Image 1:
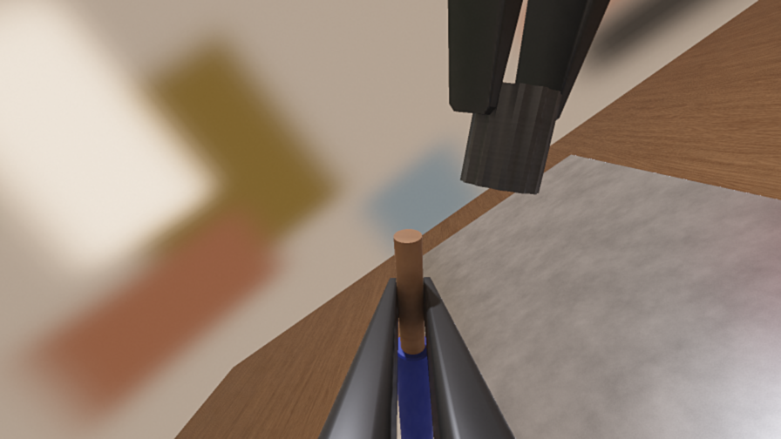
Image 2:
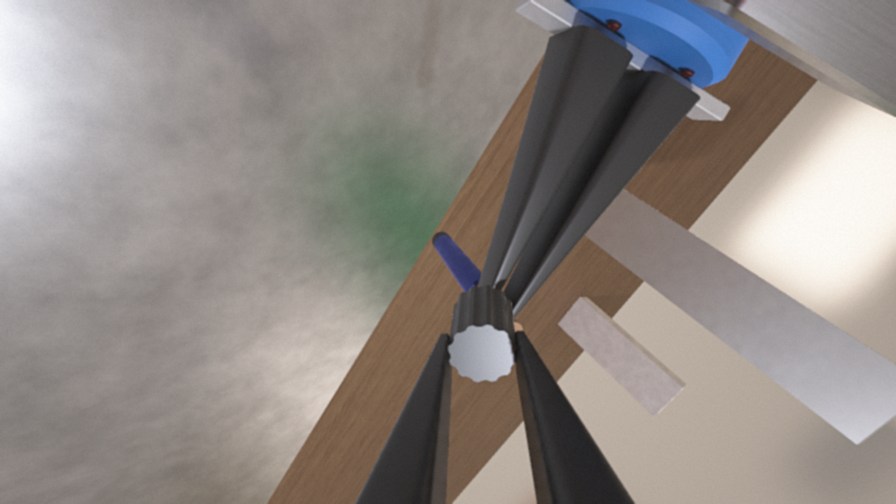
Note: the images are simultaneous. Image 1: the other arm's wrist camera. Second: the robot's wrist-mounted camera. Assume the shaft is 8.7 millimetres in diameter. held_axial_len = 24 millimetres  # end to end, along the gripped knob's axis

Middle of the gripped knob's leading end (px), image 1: (498, 186)
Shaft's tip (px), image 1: (407, 235)
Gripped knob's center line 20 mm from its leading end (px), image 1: (515, 105)
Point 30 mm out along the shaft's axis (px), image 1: (403, 137)
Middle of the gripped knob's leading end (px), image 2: (483, 310)
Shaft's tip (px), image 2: (512, 332)
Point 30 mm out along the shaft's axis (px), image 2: (544, 373)
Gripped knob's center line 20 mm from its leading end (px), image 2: (482, 346)
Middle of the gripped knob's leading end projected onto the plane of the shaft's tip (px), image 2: (469, 291)
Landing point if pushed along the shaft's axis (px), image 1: (493, 248)
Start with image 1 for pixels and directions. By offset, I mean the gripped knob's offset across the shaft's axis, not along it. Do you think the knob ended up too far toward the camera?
Yes
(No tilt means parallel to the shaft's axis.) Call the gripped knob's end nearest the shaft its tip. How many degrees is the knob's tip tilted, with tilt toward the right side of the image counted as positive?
-10°
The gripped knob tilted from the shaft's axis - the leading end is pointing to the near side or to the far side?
Near side
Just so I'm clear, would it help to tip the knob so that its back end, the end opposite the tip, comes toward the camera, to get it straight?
Yes
